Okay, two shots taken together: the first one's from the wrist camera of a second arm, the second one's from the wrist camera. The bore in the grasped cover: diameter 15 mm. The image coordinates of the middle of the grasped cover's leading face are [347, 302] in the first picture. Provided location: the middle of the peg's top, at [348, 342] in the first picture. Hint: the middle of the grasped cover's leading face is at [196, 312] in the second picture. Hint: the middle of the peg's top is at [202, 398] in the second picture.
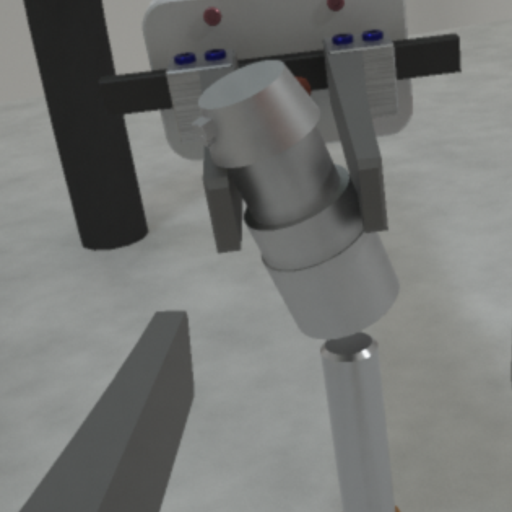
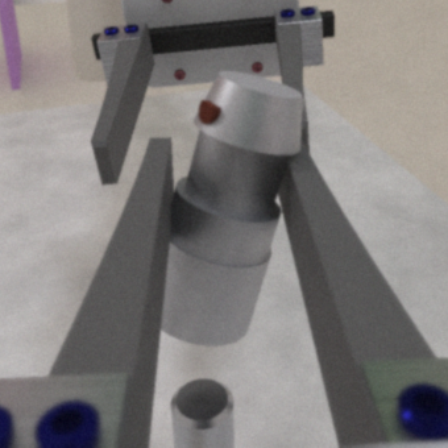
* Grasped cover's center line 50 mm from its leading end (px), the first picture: [249, 100]
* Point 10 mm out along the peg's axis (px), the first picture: [343, 305]
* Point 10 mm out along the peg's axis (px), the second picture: [200, 364]
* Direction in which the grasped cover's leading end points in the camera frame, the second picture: [-0.26, 0.93, 0.25]
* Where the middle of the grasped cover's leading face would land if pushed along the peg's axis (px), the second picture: [199, 364]
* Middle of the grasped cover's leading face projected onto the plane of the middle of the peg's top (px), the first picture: [355, 363]

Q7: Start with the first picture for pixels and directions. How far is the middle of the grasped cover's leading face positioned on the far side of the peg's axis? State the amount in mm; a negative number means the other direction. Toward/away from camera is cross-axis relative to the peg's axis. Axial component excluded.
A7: -9.9

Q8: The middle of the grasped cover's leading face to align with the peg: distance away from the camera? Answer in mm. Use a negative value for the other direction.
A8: 9.9

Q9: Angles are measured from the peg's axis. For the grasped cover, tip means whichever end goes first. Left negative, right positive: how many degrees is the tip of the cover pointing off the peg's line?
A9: 16°

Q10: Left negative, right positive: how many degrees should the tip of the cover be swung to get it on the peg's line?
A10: -16°

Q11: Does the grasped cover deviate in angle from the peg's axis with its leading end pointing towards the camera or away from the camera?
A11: Away

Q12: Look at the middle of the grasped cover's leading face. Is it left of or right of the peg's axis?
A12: Right

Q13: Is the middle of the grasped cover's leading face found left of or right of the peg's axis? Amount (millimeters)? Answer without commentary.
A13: Right, 1.0 mm
